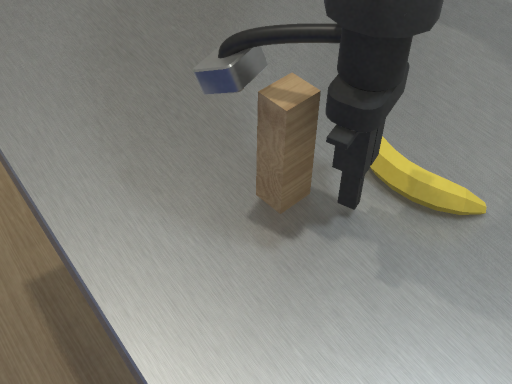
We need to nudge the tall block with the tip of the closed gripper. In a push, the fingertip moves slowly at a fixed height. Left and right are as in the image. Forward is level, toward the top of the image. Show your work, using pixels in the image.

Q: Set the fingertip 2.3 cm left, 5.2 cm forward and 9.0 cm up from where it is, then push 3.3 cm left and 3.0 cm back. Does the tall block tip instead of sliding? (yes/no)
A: Center of mass: [285, 146]
Path: [327, 86] to [290, 108]
The push is 10.0 cm up, and the edge of the base is 1.9 cm past the center of mass.
Tipping takes table friction over about 0.2, and most tables have more.
Answer: yes
